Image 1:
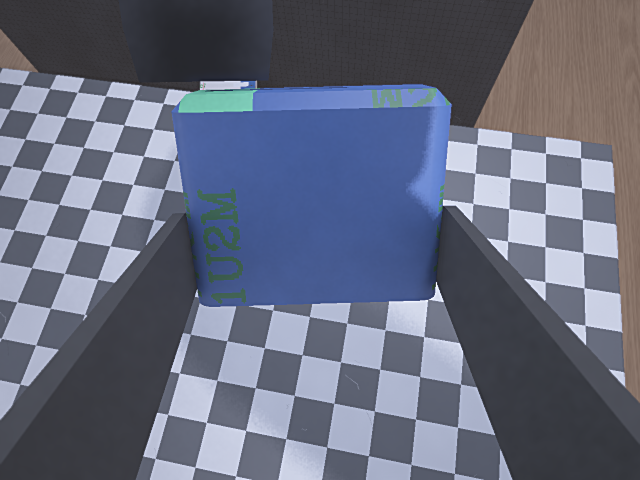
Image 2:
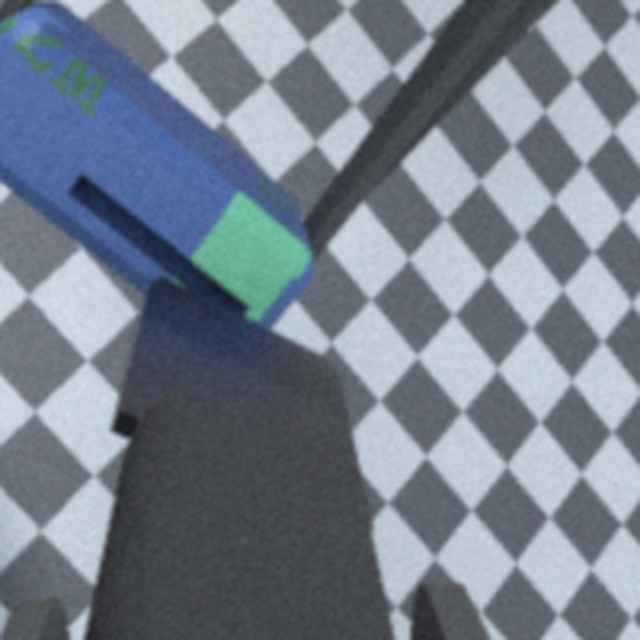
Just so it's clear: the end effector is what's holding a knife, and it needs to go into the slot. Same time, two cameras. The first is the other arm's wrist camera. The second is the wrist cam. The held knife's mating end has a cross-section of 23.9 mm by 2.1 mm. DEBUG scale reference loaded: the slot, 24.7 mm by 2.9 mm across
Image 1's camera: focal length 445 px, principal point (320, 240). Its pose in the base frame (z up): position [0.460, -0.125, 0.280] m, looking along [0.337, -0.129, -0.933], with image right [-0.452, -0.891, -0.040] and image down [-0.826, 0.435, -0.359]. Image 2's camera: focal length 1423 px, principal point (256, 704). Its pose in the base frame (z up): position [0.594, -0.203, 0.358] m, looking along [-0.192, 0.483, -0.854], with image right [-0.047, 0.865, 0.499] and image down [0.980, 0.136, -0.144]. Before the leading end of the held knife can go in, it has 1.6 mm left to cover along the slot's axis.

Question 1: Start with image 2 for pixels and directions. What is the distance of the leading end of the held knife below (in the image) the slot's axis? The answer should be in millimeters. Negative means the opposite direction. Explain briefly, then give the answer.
Leading end at (242, 320), slot at (160, 251)
Gap along the axis ≈ 1.6 mm
Pushed straight in, it lands at (242, 316)
Its miss has a component of 65.6 px toward the bottom of the picture
Scale that way ≈ 8.59 px/mm
Offset = 65.6 / 8.59 = 7.6 mm
Answer: 7.6
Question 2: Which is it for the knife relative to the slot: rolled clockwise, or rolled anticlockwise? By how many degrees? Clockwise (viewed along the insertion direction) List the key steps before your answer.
Across its leading end, its midline runs from (159, 279) to (323, 359)
Matched to the slot, that would run from (170, 262) to (312, 375)
So it's rolled about 12° anticlockwise
Answer: 12 degrees anticlockwise
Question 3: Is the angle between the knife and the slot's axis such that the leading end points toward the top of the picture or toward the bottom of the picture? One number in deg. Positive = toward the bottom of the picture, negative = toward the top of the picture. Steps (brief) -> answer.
Leading end at (242, 320)
50 mm back along its center line: (243, 457)
If it were straight, that would be at (252, 463)
The difference has a component of 6.1 px toward the top of the picture
At about 10.85 px/mm, that's 6.1 / 10.85 = 0.6 mm
Its back end leans asin(0.6 / 50) = 1° that way, so its leading end points toward the bottom of the picture
Answer: 1
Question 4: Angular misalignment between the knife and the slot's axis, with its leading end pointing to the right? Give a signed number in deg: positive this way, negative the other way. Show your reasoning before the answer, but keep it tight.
Leading end at (242, 320)
50 mm back along its center line: (243, 457)
If it were straight, that would be at (252, 463)
The difference has a component of 8.3 px to the left
At about 11.35 px/mm, that's 8.3 / 11.35 = 0.7 mm
Its back end leans asin(0.7 / 50) = 1° that way, so its leading end points to the right
Answer: 1
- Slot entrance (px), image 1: (277, 89)
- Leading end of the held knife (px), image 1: (205, 81)
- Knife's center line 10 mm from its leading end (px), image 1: (199, 16)
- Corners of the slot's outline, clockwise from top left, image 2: (81, 172), (251, 307), (236, 326), (66, 193)
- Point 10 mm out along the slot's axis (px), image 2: (157, 270)
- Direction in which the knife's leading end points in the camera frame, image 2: [-0.01, -0.48, 0.88]
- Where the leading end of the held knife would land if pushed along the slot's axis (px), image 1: (206, 90)
